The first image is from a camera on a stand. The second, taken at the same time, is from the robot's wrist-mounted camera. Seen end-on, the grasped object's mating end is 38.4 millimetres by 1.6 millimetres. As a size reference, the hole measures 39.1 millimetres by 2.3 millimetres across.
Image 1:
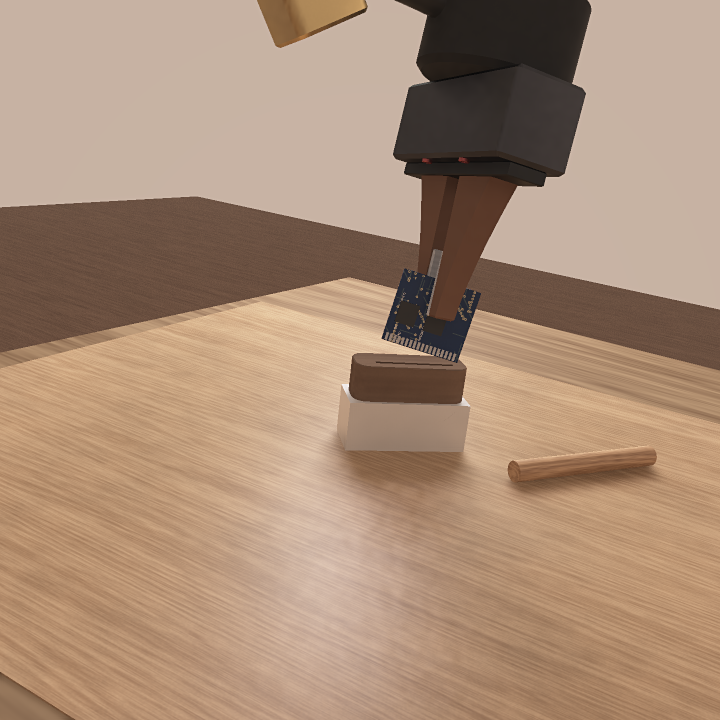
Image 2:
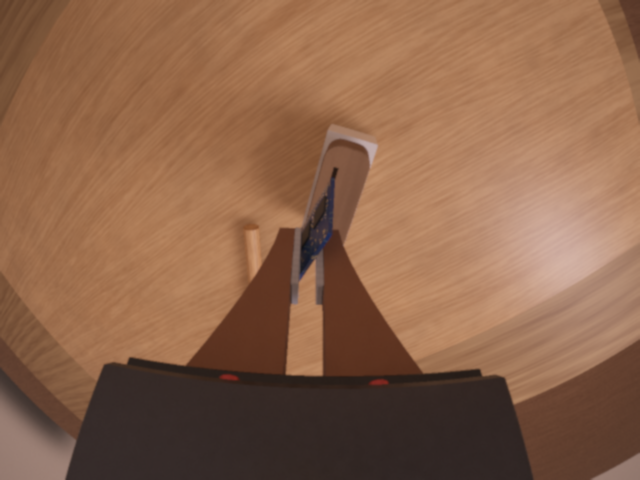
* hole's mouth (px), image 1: (414, 363)
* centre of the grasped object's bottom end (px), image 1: (419, 350)
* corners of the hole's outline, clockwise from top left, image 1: (375, 361), (452, 364), (453, 366), (376, 363)
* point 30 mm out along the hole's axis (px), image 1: (422, 304)
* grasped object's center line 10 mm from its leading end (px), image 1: (425, 331)
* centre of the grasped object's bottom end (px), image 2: (313, 210)
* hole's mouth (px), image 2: (324, 206)
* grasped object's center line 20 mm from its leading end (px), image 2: (309, 240)
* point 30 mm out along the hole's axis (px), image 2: (317, 235)
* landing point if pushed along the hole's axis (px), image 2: (315, 203)
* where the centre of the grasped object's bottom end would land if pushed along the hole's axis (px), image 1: (417, 366)

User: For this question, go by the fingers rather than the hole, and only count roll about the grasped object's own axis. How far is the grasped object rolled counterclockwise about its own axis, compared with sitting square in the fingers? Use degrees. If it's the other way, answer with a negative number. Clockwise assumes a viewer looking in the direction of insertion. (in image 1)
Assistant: -23

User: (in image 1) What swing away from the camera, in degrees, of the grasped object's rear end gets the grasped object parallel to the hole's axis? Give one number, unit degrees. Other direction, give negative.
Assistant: -10

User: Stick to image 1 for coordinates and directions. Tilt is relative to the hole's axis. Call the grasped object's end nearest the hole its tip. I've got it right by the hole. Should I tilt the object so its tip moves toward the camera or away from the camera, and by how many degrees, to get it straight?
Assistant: Tip away from the camera, 10°

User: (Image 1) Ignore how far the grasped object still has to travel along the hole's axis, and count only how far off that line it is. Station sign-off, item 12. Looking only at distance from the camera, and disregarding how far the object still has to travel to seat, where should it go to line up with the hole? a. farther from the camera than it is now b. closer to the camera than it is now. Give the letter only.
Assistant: a

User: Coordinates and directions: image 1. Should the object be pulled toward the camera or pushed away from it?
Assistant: pushed

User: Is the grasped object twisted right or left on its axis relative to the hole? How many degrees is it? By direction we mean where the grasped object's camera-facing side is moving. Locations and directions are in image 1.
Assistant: 12° left

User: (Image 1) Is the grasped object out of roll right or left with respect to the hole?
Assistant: left

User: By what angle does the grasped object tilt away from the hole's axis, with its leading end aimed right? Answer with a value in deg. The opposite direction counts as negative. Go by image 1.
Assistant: -11

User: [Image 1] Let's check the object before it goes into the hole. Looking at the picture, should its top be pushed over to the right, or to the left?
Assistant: Left
